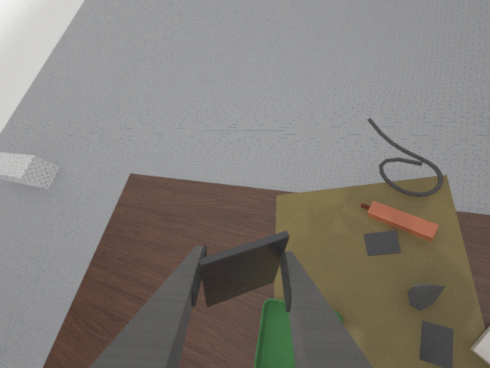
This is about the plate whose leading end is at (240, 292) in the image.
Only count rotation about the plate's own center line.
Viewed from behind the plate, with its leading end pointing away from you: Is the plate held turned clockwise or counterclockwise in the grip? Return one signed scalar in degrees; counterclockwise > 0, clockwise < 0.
24
